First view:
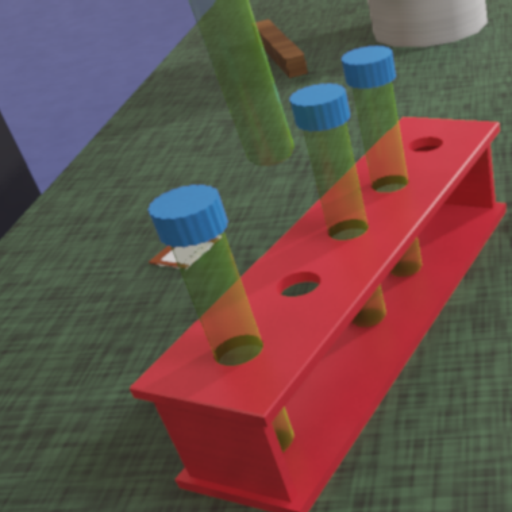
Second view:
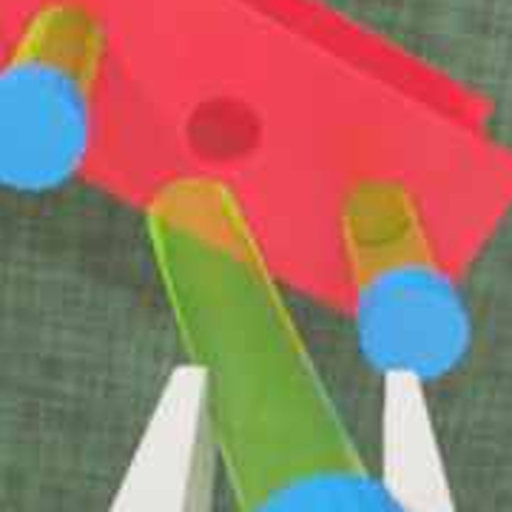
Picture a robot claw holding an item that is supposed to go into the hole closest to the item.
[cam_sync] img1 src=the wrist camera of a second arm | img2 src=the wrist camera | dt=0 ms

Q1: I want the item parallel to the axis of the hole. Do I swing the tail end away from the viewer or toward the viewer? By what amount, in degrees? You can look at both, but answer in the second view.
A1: 1 degree toward

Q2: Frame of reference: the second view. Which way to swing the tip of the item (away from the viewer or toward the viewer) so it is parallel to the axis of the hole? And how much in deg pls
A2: 1 degree away

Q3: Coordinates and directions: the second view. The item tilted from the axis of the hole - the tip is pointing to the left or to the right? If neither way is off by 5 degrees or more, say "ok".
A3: left

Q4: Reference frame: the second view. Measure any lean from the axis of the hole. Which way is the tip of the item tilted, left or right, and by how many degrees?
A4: Left, 10 degrees

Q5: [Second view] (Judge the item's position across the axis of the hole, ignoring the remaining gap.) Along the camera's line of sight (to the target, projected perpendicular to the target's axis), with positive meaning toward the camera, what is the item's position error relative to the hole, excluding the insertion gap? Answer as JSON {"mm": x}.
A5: {"mm": 2}

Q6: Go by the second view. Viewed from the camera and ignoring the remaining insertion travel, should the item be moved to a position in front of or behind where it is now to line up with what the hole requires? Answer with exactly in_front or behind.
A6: behind
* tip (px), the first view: x=271, y=153
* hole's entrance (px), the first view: x=298, y=284
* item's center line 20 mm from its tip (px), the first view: x=247, y=82
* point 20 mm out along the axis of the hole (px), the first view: x=280, y=222
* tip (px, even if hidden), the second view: x=191, y=215
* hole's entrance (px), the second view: x=224, y=132
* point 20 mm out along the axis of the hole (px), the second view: x=225, y=179
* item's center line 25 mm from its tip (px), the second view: x=226, y=303
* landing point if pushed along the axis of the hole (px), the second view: x=194, y=122
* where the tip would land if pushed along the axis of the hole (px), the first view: x=305, y=273

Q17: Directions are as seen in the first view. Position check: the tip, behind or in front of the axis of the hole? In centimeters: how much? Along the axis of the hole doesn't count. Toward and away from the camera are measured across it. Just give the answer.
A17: 0.5 cm behind

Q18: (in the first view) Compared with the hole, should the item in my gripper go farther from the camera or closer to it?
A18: It should go closer to the camera.
